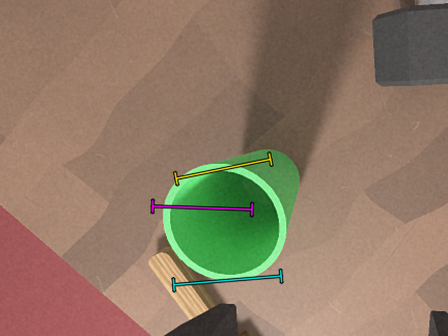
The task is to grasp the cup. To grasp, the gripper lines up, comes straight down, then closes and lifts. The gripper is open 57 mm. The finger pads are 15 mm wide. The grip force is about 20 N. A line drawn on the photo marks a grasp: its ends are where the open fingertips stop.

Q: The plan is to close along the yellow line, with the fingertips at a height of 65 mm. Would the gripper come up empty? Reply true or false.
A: true
